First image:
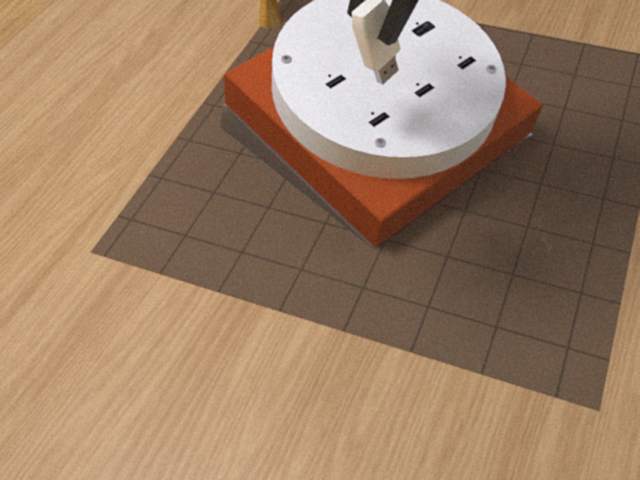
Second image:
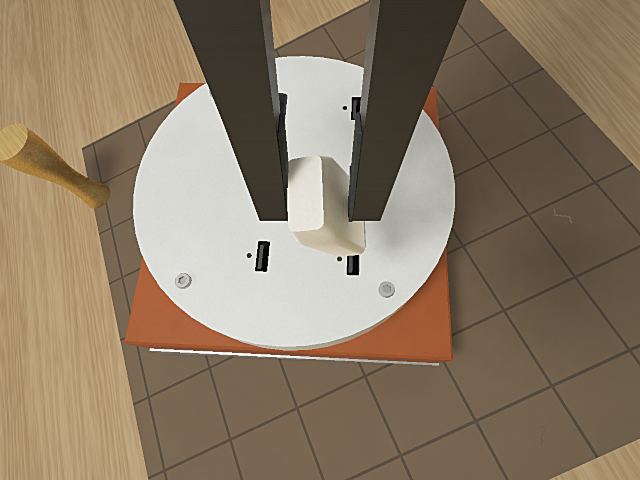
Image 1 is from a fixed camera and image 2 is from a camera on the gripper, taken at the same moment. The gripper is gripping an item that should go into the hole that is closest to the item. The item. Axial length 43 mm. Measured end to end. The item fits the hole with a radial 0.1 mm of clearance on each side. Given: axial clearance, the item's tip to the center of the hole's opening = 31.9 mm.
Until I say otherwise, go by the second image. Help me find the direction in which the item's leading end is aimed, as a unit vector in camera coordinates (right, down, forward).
[0.34, 0.14, 0.93]

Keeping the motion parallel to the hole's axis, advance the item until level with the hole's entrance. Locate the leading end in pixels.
(353, 259)

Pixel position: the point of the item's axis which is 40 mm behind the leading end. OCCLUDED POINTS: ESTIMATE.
(310, 196)

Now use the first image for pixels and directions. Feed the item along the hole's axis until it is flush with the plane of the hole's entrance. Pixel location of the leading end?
(379, 119)

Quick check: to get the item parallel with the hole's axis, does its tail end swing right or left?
Right

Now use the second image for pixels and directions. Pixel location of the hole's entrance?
(353, 259)

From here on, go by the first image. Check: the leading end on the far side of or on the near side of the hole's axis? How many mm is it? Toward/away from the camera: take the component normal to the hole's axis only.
0.0 mm

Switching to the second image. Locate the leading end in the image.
(358, 228)

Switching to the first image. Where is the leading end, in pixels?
(387, 76)

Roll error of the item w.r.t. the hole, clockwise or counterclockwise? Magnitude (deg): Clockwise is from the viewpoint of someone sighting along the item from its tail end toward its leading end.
Counterclockwise, 2.9°

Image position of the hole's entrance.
(379, 119)

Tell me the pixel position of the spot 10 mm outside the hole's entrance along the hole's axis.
(381, 106)

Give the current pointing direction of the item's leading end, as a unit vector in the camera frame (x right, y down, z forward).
[0.28, 0.59, 0.76]

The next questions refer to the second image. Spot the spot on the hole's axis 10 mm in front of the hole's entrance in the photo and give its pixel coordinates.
(354, 251)

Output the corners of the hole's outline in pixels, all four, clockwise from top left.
(347, 244), (359, 244), (359, 275), (346, 275)

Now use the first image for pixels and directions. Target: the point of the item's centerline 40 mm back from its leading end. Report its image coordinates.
(369, 11)

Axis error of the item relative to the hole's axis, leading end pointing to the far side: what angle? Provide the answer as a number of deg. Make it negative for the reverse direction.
-1.3
